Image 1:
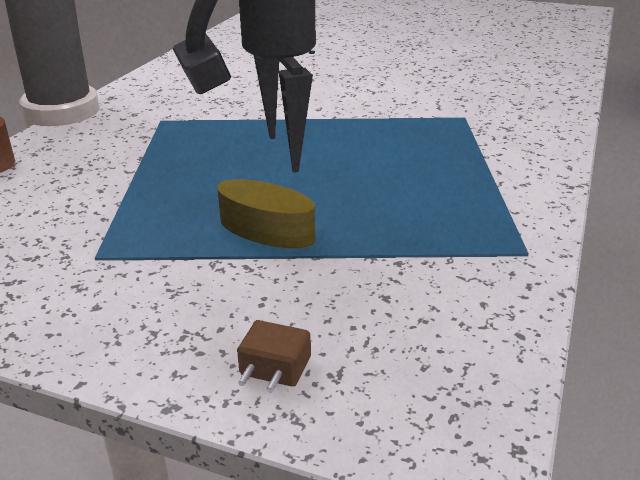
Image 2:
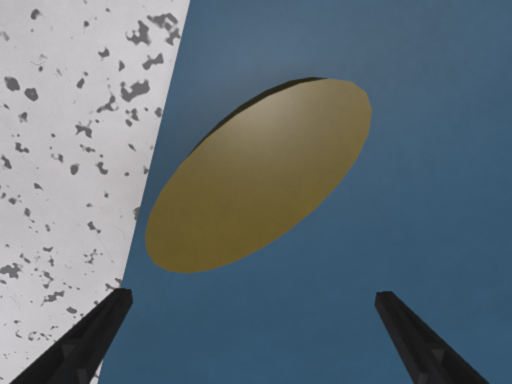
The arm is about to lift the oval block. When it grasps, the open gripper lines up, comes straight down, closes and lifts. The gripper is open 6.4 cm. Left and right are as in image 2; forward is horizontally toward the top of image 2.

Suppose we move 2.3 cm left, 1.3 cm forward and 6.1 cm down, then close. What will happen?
A finger hits the oval block on the way in.

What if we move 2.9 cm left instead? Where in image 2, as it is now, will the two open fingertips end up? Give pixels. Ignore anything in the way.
[25, 294] and [266, 297]

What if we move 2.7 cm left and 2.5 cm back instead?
[51, 365] and [272, 367]

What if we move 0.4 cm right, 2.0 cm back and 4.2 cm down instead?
[185, 270] and [343, 272]

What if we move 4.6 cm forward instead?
[105, 120] and [401, 124]
